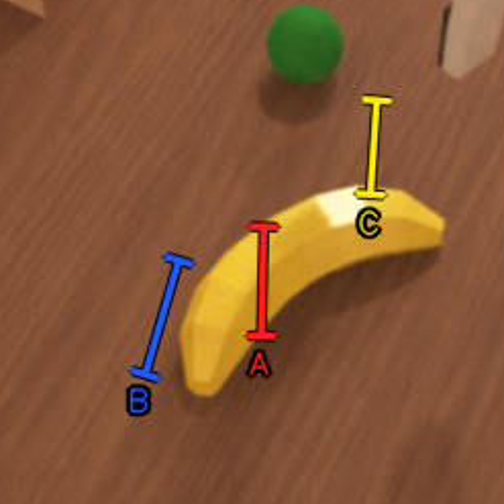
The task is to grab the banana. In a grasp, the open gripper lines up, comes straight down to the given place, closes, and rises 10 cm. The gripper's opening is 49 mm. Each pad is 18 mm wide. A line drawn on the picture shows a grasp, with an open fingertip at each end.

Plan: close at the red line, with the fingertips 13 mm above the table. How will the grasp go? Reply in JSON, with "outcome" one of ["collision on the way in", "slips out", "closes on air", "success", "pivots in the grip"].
{"outcome": "collision on the way in"}
